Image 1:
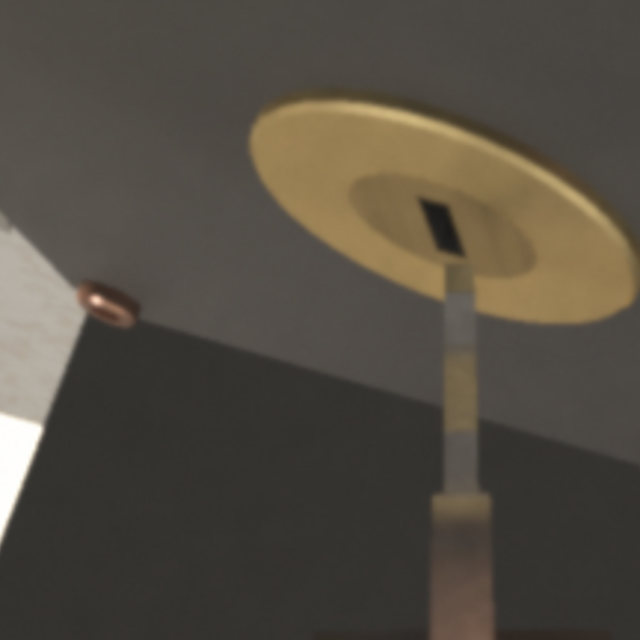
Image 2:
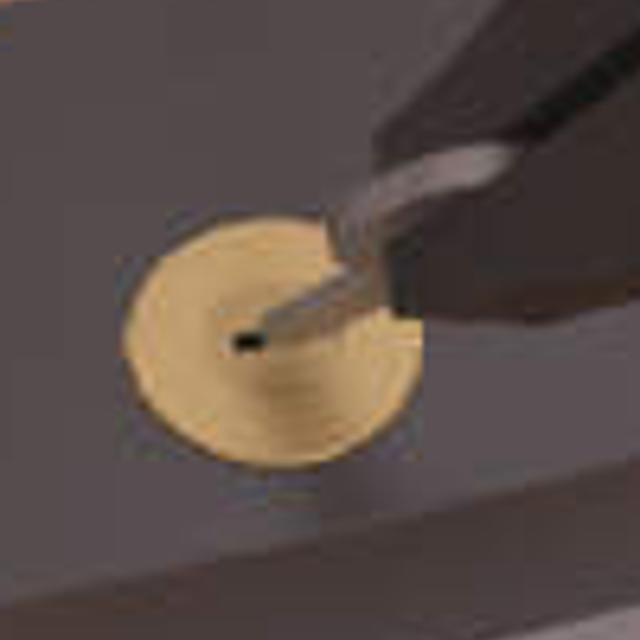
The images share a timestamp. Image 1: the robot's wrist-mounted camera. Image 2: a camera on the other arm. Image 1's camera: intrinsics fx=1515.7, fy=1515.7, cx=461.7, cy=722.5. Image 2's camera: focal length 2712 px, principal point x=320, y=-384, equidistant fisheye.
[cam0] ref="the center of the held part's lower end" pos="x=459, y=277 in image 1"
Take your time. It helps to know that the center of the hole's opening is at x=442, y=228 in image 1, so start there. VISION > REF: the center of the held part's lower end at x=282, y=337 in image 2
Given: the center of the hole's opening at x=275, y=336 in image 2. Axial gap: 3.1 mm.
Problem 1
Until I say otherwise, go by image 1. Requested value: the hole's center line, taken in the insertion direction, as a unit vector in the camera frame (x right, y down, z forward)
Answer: [0.33, -0.94, 0.08]

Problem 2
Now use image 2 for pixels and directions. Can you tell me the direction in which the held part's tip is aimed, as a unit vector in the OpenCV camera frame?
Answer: [-0.49, 0.47, 0.74]

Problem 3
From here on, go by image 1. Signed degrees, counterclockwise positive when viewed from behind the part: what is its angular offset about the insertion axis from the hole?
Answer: -5

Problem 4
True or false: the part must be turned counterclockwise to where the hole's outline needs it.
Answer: True

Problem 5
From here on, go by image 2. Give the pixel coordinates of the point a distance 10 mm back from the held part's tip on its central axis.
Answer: x=334, y=309

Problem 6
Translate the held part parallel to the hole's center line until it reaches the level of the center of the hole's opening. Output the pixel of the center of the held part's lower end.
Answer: x=282, y=356

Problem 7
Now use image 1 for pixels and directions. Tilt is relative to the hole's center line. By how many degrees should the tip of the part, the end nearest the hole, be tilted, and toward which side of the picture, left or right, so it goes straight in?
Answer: 14° to the right

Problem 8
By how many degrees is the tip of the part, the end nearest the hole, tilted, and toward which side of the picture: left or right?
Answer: 14° to the left

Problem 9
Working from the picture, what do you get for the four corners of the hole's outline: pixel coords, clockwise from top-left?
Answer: x=416, y=195, x=448, y=203, x=467, y=258, x=437, y=250

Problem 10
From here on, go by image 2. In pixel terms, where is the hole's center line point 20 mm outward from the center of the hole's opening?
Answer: x=277, y=211

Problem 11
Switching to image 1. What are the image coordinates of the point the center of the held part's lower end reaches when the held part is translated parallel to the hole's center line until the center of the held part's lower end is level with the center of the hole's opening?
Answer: x=474, y=236

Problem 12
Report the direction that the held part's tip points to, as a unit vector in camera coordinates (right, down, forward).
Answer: [-0.01, -0.86, 0.51]

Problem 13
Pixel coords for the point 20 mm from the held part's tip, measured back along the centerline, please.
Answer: x=461, y=501

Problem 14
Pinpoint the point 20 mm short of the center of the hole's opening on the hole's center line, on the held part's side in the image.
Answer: x=346, y=491

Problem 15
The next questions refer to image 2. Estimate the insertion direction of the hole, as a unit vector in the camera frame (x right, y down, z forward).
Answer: [-0.02, 0.76, 0.65]

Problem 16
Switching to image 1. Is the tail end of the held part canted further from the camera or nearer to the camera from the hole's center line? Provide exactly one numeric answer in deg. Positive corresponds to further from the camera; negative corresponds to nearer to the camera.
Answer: -29

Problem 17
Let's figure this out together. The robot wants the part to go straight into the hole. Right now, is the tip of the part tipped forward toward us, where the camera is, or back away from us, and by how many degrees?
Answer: Back away from us, 29 degrees.

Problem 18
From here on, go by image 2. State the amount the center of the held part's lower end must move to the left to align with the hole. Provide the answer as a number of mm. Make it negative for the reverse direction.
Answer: 0.7

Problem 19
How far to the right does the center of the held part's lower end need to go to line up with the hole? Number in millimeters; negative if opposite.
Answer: -0.7

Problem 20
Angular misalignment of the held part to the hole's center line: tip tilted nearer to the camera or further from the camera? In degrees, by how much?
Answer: 17° further

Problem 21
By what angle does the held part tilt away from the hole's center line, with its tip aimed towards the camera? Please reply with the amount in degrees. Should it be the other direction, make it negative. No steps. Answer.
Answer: -17
